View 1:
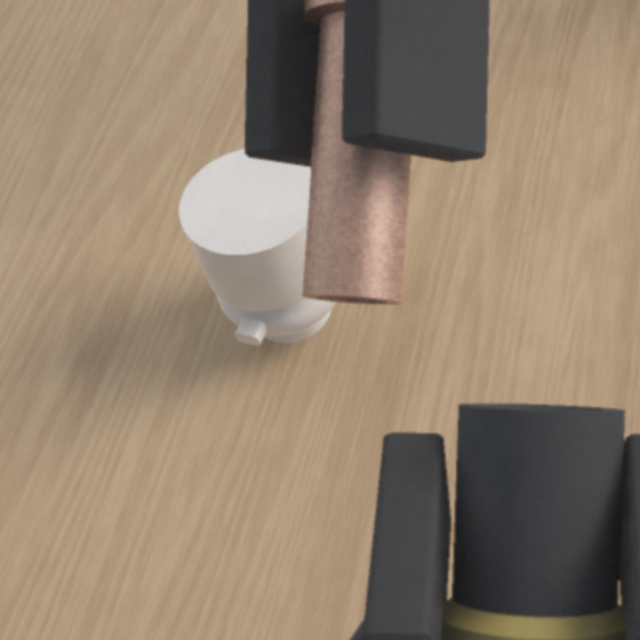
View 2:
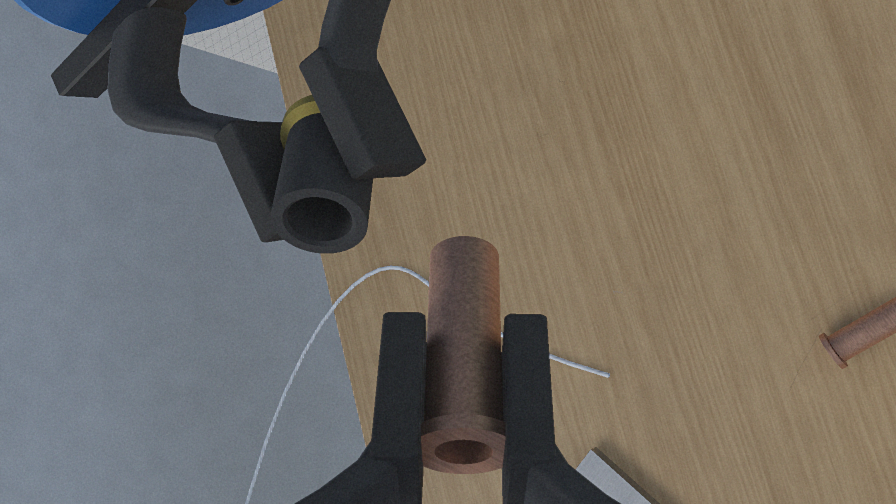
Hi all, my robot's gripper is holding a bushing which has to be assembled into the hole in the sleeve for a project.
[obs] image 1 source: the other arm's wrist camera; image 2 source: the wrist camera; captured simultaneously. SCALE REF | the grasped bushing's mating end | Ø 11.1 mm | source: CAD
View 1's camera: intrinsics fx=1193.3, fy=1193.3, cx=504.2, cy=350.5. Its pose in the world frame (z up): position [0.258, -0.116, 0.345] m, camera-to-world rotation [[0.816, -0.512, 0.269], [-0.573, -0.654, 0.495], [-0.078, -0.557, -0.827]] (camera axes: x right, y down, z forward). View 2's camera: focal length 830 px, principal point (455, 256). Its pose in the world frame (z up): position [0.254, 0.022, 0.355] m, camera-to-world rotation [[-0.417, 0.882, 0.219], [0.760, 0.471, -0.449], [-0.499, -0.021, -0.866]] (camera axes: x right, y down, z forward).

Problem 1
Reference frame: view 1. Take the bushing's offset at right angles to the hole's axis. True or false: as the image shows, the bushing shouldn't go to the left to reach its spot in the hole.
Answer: True

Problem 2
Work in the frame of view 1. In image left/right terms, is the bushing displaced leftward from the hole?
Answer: Yes

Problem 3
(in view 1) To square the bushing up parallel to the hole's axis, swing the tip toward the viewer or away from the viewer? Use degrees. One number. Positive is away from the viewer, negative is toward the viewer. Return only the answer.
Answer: 2

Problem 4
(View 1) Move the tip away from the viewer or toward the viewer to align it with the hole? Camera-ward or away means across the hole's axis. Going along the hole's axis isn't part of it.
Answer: Toward

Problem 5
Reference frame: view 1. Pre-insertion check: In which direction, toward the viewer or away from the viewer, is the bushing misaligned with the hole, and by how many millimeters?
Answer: Away from the viewer, 15.3 mm

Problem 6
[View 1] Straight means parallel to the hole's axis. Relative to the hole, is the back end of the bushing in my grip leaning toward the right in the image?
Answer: Yes

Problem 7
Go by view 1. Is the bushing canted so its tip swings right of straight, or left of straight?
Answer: Left
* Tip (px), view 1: (352, 299)
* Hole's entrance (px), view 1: (541, 407)
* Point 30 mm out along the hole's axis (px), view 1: (551, 107)
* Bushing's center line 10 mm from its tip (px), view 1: (358, 211)
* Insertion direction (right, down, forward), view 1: [-0.03, 1.00, -0.01]
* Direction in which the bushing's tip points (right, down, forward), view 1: [-0.06, 1.00, -0.05]
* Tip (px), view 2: (464, 257)
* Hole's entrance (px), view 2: (319, 222)
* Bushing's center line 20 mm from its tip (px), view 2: (464, 366)
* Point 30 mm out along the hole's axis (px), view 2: (294, 370)
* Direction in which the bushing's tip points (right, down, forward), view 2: [0.01, -0.80, 0.61]
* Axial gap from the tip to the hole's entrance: 10.7 mm
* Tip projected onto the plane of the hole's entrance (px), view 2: (465, 208)
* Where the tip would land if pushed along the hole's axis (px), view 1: (348, 395)

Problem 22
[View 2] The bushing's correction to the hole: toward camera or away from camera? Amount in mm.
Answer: Away from camera, 6.9 mm.

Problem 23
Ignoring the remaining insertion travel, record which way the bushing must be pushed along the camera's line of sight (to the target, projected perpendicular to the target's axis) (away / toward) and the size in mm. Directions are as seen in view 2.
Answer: Away, 6.9 mm
